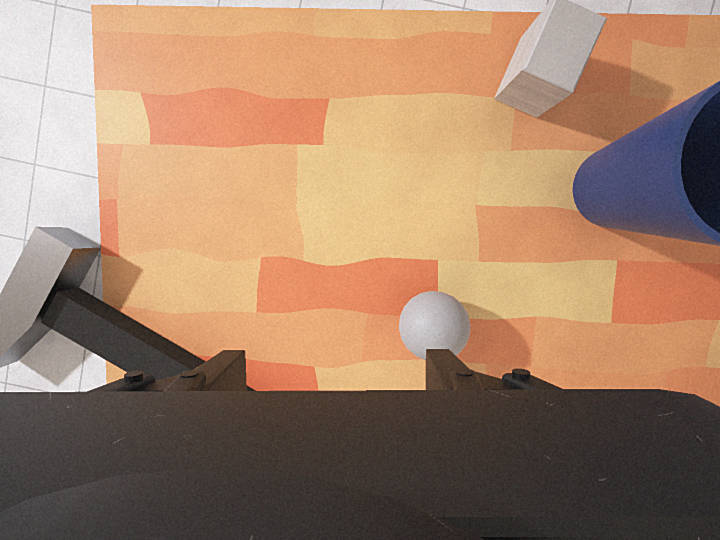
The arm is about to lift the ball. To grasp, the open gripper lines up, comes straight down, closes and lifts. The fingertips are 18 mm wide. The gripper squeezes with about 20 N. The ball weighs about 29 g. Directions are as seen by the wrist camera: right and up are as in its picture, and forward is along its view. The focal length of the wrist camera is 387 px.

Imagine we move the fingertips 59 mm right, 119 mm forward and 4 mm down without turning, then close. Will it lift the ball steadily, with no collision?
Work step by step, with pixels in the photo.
Open fingertips: [388, 331] and [483, 331]
Their height above the table: 18 mm
Way in: clear.
The fingers overlap it by 27 mm from their tips.
Width at the pads: 45 mm
Once gripped, the pads press on it head-on.
Weight: about 29 g
Center of mass: [434, 325], 5 mm horizontally from the middle of where it's gripped
The pads can hold that.
Answer: Yes

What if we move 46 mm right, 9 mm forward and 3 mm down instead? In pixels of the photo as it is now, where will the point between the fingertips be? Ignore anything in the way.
[460, 377]

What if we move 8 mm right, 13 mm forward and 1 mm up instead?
[358, 362]

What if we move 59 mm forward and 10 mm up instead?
[343, 322]

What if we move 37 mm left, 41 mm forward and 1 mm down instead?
[259, 352]
